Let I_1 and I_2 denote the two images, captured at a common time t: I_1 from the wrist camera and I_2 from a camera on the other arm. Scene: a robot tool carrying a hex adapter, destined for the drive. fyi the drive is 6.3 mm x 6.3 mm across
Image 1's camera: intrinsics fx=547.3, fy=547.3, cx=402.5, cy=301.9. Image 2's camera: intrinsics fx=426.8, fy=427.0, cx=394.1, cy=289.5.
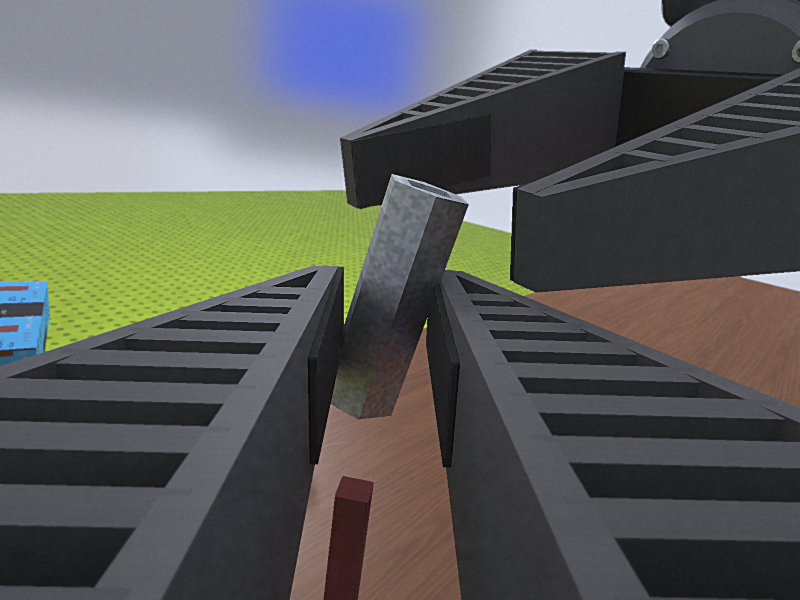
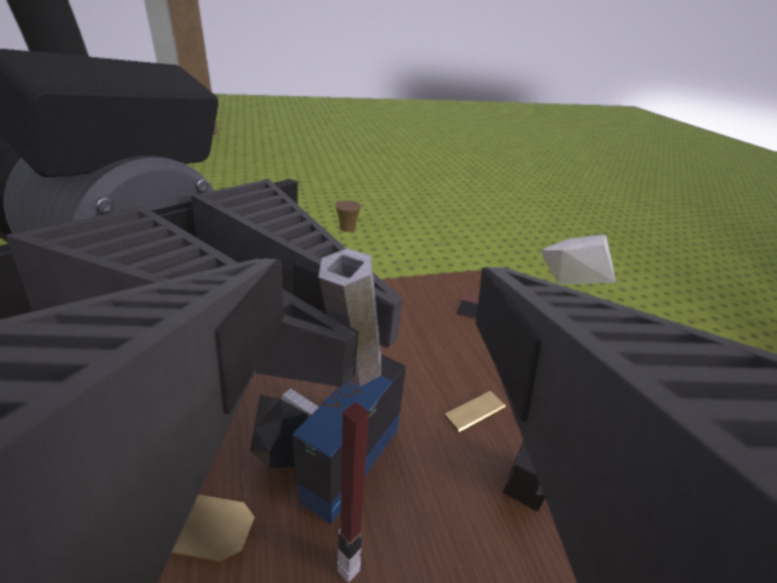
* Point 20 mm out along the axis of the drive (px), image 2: (357, 367)
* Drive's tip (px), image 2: (355, 412)
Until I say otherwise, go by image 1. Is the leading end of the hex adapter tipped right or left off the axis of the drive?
Left
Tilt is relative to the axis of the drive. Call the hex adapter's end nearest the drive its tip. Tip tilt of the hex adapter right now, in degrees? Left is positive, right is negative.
+11°
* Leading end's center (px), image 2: (360, 367)
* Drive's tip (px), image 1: (354, 488)
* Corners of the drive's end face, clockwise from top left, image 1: (342, 475), (374, 481), (368, 502), (334, 496)
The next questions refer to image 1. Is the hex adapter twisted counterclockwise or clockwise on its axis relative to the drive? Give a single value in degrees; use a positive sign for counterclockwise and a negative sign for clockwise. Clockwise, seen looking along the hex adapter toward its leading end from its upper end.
13
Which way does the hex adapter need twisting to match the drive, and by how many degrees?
Clockwise, 13°
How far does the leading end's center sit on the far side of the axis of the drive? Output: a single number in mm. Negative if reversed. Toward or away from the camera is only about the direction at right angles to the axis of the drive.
0.1
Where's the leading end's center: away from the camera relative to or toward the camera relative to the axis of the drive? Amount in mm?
Away, 0.1 mm
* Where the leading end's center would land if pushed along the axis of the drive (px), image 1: (347, 487)
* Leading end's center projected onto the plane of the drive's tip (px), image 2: (358, 409)
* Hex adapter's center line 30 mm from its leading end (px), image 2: (349, 294)
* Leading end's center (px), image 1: (357, 399)
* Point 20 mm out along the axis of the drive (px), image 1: (366, 395)
